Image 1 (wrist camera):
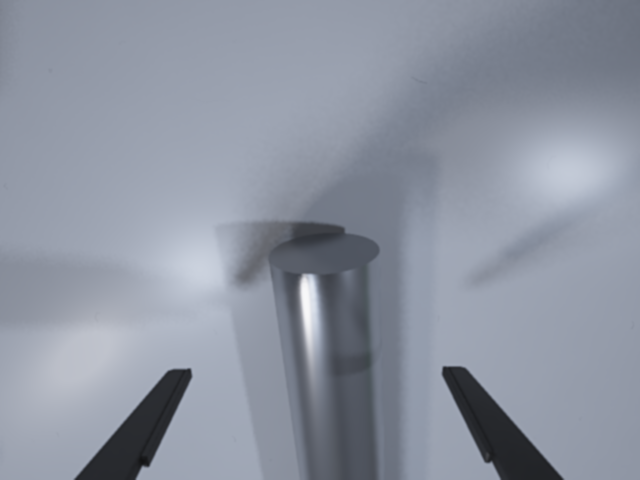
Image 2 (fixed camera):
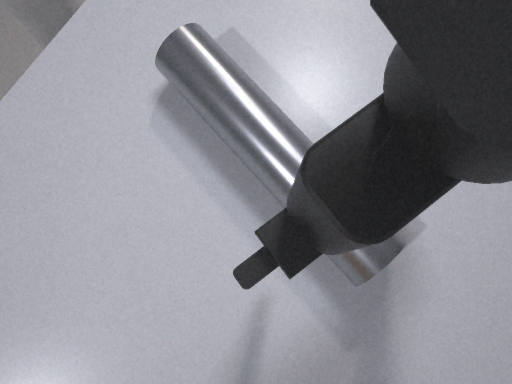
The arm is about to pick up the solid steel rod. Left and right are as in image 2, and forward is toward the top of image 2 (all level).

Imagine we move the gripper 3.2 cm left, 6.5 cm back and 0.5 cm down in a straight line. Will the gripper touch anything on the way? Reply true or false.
true
